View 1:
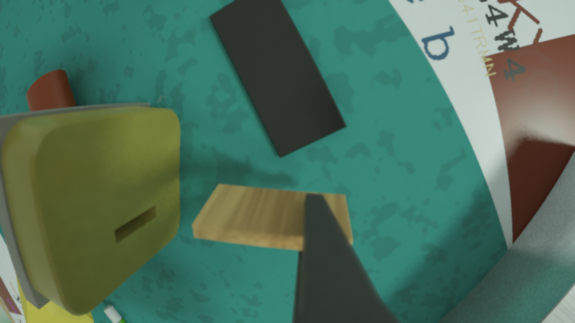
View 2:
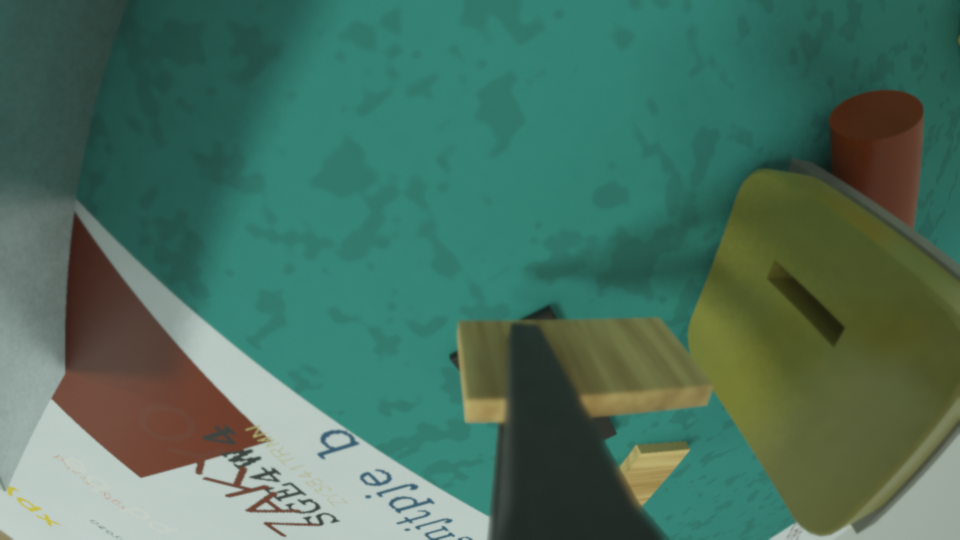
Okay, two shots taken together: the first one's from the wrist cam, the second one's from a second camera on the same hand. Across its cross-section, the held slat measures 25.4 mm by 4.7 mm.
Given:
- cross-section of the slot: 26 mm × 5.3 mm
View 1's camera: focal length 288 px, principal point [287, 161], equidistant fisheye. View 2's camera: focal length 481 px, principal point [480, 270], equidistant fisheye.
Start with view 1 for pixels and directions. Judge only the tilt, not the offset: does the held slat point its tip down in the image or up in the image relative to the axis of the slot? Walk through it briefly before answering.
Tip at [207, 208]
30 mm back along its center line: [301, 217]
If it were straight, that would be at [300, 224]
The difference has a component of 7.6 px up in the image
At about 3.29 px/mm, that's 7.6 / 3.29 = 2.3 mm
Its tail end leans asin(2.3 / 30) = 4° that way, so its tip points down in the image
Final answer: Down
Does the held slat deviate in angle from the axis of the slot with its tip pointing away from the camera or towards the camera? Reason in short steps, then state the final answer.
If it were straight, the held slat would be seen about 68° from end-on
It's seen about 71° from end-on
Its tail end leans 71 - 68 = 3° away from the camera, so its tip points towards the camera
Final answer: Towards
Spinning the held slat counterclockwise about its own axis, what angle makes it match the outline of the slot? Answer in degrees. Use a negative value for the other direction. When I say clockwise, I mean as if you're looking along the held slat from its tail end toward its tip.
-9
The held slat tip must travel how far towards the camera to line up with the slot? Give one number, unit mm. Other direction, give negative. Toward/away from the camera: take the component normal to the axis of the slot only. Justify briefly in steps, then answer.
View 1: tip at [207, 208], slot at [137, 222]
View 2: tip at [682, 357], slot at [803, 300]
Let g be the gap along the axis, d the offset away from view 1's camera, and s the offset downward in view 1
s ≈ -10.9 mm
In view 1 it looks 20.3 mm out along the axis: 0.82 g + 0.58 d + 0.03 s = 20.3
In view 2 it looks 9.9 mm across the axis (down is positive): -0.92 d - 0.38 s = 9.9
Solving: g = 29.6 mm, d = -6.3 mm
Final answer: -6.3
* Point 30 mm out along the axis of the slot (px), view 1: [208, 242]
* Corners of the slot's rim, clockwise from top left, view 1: [114, 230], [155, 205], [156, 216], [116, 243]
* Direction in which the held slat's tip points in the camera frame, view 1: [-0.99, -0.08, 0.07]
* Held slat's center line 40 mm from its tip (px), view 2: [484, 366]
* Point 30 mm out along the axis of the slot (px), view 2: [702, 307]
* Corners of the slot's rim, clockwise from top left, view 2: [774, 259], [845, 327], [833, 347], [766, 278]
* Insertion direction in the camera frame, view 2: [0.98, -0.01, 0.20]
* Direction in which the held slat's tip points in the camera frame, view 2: [0.99, 0.01, 0.10]
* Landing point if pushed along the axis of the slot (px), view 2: [781, 345]
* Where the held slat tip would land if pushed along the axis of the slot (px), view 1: [134, 191]
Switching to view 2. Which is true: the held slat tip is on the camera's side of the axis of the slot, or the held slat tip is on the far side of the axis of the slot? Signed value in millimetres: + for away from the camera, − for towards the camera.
8.3
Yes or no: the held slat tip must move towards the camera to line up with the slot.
Yes
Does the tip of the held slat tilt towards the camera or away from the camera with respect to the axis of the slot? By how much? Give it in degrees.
Towards, 5°
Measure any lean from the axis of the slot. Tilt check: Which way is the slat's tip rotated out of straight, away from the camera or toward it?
The tip is rotated 5° toward the camera.
